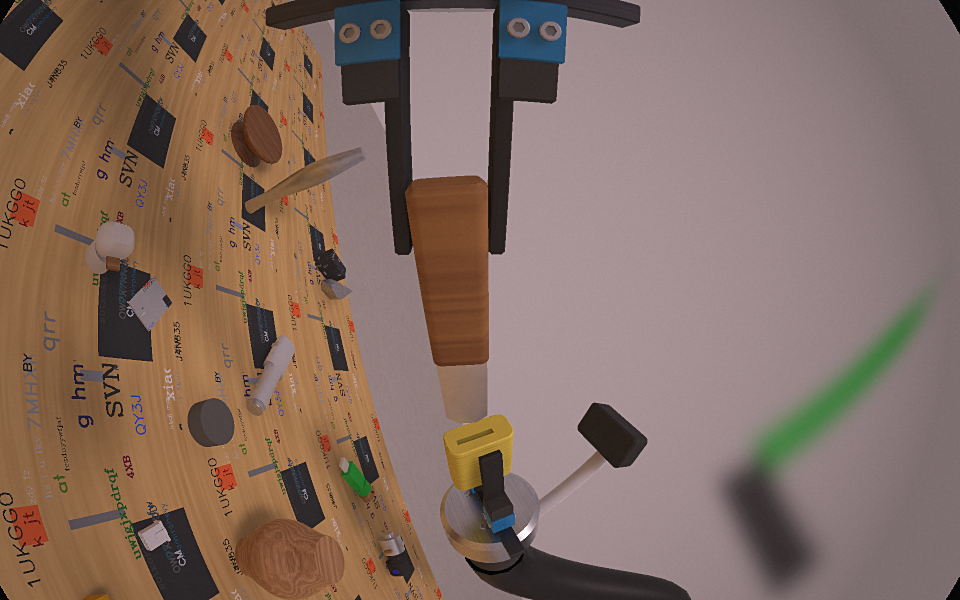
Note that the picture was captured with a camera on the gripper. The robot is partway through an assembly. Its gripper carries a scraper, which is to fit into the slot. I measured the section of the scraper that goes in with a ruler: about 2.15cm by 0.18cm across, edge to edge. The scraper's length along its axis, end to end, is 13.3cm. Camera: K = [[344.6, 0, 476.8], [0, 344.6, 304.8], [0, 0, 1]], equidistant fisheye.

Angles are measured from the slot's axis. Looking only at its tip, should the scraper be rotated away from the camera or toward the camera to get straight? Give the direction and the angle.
Toward the camera, 10.6°
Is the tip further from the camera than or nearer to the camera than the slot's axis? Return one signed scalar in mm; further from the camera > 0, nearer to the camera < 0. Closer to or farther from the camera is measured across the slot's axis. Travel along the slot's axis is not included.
-5
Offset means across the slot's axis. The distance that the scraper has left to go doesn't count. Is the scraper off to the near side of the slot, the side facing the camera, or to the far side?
near
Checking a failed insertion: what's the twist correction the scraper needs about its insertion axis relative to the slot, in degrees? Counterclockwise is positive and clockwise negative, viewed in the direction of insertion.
19.9°
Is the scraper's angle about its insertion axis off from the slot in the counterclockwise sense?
No.
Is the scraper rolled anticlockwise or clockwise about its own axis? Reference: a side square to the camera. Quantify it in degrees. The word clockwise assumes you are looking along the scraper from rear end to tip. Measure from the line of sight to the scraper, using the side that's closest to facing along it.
clockwise, 3.1°
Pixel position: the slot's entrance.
[475, 436]
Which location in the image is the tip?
[467, 422]
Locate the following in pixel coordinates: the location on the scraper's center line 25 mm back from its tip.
[465, 398]
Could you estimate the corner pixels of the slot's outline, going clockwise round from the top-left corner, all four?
[455, 440], [491, 428], [494, 432], [458, 445]
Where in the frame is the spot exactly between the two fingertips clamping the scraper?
[450, 246]
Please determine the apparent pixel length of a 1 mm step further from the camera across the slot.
1.3
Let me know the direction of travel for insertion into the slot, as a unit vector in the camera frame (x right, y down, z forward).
[0.04, 0.85, 0.53]
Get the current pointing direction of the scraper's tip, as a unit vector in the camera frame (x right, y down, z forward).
[0.03, 0.74, 0.67]
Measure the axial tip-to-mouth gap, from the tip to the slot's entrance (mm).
21 mm
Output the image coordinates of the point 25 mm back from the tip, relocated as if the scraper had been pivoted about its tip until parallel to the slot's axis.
[464, 390]
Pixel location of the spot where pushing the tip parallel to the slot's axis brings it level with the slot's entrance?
[469, 444]
